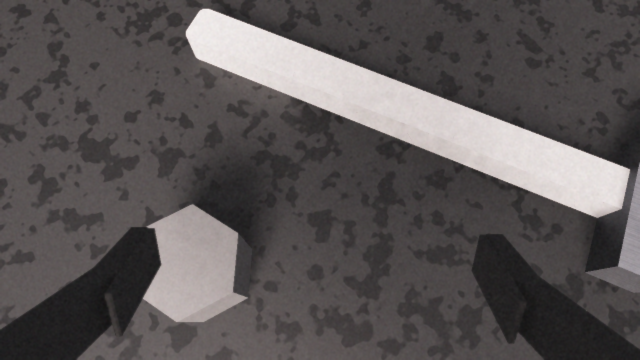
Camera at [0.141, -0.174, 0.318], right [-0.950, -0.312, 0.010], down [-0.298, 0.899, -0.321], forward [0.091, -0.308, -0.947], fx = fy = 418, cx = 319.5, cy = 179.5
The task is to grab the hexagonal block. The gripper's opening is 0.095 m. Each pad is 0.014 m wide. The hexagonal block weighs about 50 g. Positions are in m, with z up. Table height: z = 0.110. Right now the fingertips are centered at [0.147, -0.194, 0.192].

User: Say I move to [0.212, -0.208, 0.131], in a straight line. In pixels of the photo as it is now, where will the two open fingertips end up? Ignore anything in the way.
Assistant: [89, 197] and [295, 201]

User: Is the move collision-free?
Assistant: Yes
